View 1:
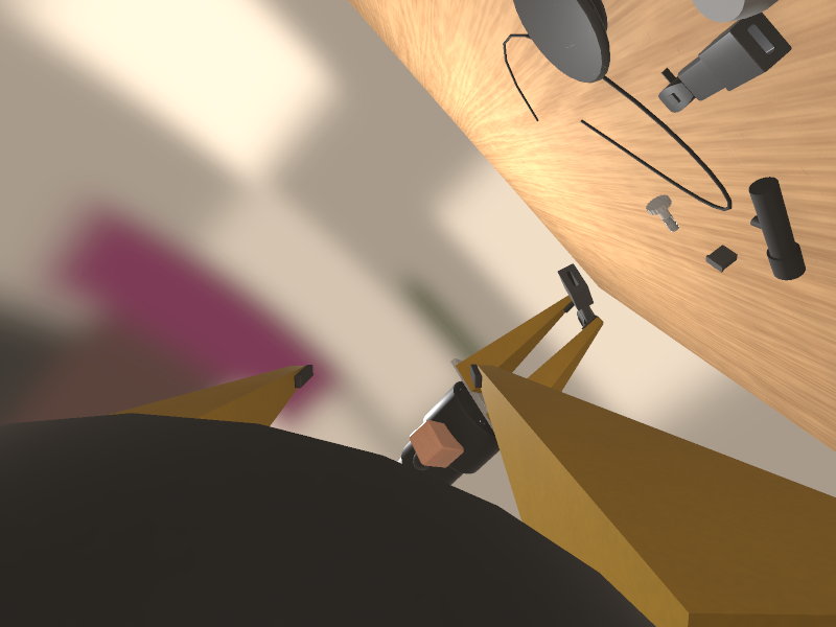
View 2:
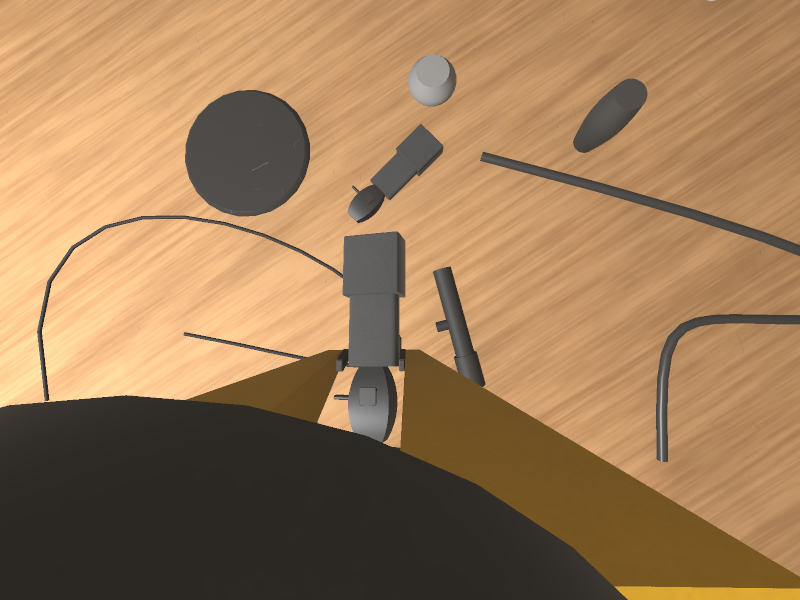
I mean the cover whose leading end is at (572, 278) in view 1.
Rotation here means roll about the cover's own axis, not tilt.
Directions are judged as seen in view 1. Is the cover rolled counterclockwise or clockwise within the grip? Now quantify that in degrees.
Clockwise, 14 degrees

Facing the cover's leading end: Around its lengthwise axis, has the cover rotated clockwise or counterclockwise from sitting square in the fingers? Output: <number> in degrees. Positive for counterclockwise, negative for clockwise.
-14

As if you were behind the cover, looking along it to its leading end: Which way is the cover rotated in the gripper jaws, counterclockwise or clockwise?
Counterclockwise
